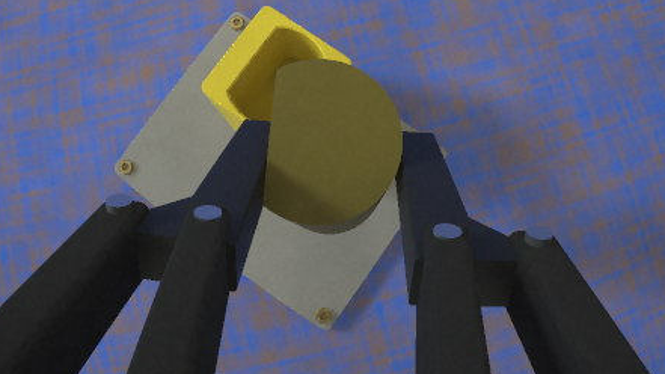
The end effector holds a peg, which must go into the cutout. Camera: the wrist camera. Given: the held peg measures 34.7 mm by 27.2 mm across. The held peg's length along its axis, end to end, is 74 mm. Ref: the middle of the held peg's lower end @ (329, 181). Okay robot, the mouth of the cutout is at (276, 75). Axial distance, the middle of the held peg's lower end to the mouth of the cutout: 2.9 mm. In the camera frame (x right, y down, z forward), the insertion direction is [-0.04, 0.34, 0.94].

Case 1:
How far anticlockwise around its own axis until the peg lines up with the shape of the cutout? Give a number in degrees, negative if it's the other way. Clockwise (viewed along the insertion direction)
-30
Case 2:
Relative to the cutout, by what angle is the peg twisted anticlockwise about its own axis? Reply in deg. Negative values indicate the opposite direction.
30
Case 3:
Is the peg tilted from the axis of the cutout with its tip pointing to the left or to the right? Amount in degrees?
Right, 1°
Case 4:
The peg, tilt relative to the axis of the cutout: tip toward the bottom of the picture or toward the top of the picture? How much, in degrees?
0°
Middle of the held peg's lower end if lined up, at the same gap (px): (275, 72)
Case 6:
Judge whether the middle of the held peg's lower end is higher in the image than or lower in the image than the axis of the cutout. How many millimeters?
Lower, 37 mm
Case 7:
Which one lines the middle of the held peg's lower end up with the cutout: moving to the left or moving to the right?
Left
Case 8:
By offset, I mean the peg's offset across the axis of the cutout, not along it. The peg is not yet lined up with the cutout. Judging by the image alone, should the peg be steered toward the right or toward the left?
Toward the left
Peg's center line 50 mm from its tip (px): (322, 157)
